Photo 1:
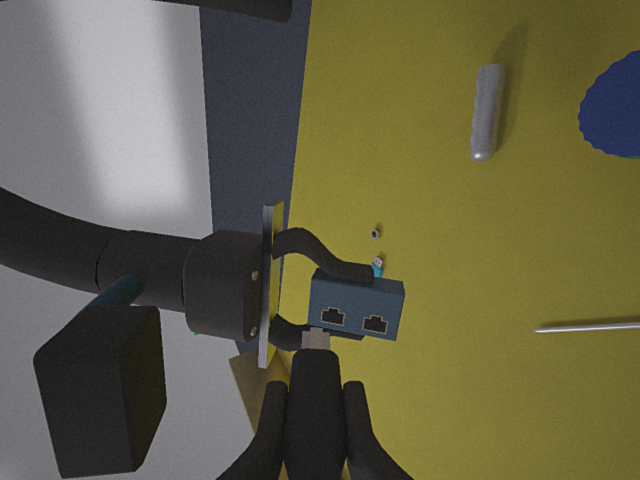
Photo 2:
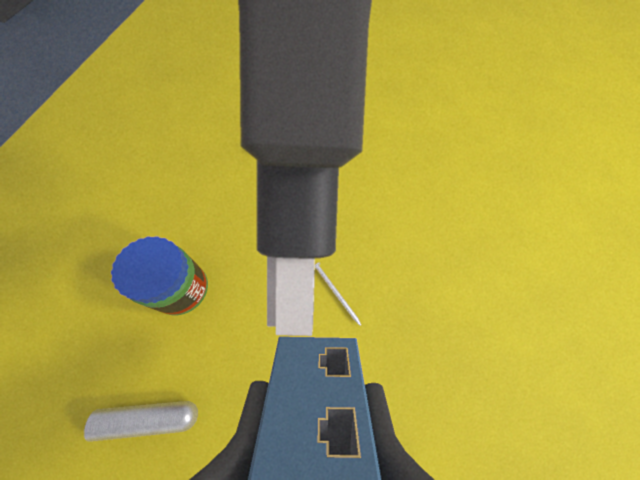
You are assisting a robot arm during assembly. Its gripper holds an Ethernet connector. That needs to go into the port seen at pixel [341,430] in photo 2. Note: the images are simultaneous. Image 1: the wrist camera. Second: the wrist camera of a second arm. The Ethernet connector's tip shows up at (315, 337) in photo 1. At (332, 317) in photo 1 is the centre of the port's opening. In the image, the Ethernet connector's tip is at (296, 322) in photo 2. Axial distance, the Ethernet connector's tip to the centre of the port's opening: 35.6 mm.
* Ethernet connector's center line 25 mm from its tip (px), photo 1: (315, 383)
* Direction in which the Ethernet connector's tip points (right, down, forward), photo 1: [-0.01, -0.31, 0.95]
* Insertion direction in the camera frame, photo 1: [0.19, -0.28, 0.94]
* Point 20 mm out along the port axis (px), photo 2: (345, 370)
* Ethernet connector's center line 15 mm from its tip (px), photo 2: (297, 249)
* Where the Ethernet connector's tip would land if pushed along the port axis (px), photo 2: (297, 443)
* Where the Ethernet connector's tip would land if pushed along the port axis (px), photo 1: (328, 299)
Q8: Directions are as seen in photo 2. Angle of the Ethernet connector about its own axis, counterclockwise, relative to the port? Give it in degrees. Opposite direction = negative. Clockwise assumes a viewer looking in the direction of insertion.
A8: 1
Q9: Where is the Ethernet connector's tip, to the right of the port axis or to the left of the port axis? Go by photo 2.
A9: Left
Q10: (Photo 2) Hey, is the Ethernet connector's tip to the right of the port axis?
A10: No
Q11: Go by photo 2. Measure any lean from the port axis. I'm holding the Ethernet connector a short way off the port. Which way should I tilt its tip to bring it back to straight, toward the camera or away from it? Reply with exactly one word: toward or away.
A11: away
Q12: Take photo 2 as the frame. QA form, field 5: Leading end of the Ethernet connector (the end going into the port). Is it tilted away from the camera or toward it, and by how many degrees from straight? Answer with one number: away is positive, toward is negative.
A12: -12°
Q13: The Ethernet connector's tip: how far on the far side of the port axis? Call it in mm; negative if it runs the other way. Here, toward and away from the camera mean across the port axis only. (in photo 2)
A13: -3.6
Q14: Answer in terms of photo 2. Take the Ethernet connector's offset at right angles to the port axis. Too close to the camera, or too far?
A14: Too close.
